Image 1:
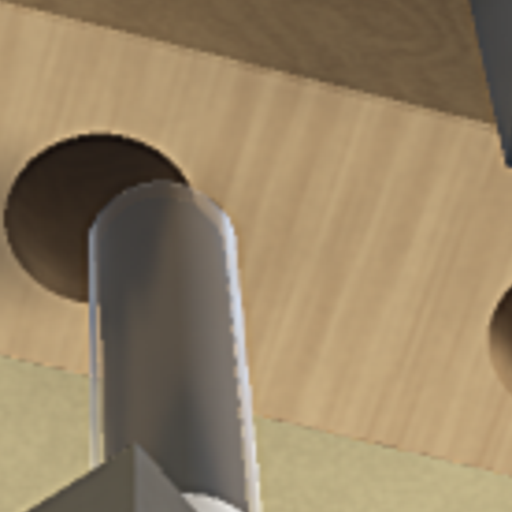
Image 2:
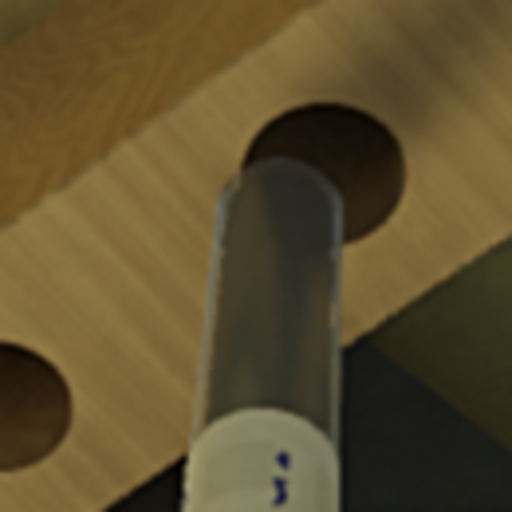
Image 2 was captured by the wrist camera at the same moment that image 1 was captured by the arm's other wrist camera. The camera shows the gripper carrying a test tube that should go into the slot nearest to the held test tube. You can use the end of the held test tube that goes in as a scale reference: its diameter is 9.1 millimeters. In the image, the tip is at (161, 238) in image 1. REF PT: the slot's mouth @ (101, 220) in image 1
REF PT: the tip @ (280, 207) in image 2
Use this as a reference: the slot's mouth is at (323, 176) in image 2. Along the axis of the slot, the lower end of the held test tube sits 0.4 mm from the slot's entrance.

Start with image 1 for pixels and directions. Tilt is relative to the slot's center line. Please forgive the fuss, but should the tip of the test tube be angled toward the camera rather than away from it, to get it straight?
No

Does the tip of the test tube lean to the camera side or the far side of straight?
It leans to the camera side, by 3°.

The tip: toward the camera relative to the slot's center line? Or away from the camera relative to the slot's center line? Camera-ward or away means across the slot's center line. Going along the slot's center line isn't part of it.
away

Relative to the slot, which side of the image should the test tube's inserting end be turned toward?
Right

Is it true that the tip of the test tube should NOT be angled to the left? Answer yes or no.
yes

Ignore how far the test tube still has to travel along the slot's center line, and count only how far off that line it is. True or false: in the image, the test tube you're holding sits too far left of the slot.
False
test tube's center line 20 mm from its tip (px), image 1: (171, 428)
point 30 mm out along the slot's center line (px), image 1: (90, 495)
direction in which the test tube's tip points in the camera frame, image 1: [-0.04, -0.48, 0.88]
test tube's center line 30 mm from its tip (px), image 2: (264, 450)
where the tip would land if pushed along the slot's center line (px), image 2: (280, 205)
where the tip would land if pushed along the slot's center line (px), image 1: (161, 235)

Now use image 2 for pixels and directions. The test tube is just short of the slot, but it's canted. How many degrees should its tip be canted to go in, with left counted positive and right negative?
+3°

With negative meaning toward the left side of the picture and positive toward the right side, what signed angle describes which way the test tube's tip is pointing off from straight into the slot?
+3°
